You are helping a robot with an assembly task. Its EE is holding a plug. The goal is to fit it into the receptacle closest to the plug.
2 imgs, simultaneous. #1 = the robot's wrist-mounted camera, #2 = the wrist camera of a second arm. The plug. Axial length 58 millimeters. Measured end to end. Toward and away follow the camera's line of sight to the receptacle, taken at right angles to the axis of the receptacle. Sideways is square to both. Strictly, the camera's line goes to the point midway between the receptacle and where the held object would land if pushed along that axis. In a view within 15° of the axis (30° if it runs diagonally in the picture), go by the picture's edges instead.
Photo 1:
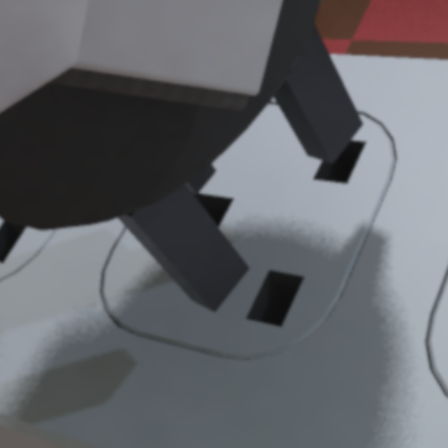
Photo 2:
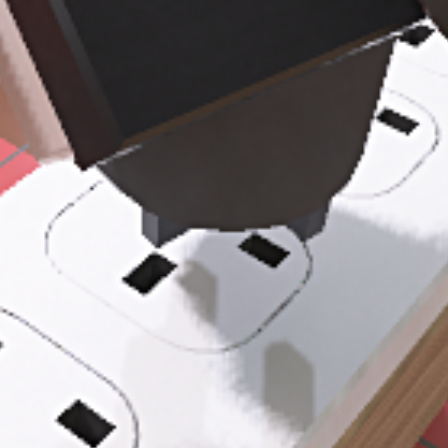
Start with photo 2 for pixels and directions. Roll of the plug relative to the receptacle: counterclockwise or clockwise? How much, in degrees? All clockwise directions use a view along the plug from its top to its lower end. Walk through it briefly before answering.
Across its lower end, its midline runs from [149, 243] to [262, 178]
Matched to the receptacle, that would run from [162, 254] to [248, 168]
So it's rolled about 15° clockwise
=> 15 degrees clockwise

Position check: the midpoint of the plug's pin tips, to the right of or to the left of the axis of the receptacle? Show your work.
Lower end at [206, 210], receptacle at [177, 248]
Gap along the axis ≈ 9.1 mm
Pushed straight in, it lands at [199, 249]
Its miss has a component of 22.2 px right
Scale that way ≈ 6.03 px/mm
Offset = 22.2 / 6.03 = 3.7 mm
=> Right

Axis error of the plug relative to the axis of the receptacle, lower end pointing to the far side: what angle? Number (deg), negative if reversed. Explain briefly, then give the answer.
Lower end at [206, 210]
10 mm back along its center line: [211, 167]
If it were straight, that would be at [215, 163]
The difference has a component of 4.7 px to the near side
At about 4.32 px/mm, that's 4.7 / 4.32 = 1.1 mm
Its top leans asin(1.1 / 10) = 6° that way, so its lower end points to the far side
=> 6

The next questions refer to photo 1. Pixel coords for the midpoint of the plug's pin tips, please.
[227, 192]

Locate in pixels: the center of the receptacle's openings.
[245, 215]

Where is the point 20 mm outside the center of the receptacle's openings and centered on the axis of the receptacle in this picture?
[185, 109]

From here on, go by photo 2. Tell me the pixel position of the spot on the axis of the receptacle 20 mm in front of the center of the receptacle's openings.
[192, 157]

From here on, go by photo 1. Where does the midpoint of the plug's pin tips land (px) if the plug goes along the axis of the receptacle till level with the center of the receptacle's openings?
[251, 236]

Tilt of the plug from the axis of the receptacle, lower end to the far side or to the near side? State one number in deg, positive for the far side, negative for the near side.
-5
